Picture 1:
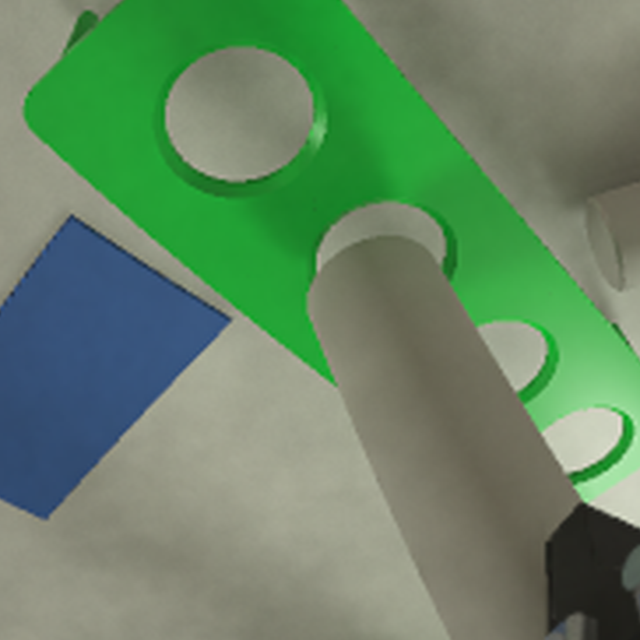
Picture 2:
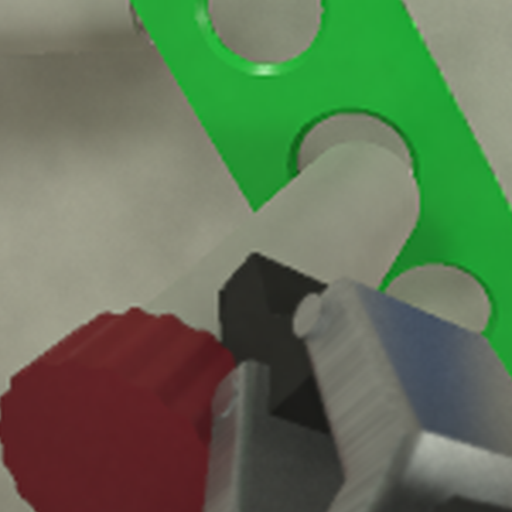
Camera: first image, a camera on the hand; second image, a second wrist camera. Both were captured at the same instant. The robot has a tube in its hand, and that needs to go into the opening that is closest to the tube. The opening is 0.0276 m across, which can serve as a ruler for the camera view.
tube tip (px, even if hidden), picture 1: (372, 289)
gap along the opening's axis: 9.8 mm

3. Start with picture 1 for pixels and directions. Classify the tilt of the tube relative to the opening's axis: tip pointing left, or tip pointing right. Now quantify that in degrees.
7° left
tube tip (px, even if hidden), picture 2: (362, 197)
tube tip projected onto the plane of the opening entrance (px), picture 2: (368, 180)
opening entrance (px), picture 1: (383, 264)

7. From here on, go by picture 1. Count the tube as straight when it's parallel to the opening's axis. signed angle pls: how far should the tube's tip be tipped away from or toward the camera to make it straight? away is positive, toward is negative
+5°

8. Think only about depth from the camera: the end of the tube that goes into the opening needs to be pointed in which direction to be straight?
Away from the camera
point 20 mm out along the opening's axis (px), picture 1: (403, 326)

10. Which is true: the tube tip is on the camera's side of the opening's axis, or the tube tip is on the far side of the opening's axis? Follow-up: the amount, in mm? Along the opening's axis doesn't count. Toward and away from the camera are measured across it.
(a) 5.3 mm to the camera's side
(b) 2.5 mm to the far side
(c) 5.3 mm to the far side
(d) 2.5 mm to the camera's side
d

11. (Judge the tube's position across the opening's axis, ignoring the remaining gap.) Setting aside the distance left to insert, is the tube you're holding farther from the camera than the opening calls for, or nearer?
Nearer
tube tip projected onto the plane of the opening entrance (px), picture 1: (364, 260)
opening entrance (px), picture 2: (352, 171)
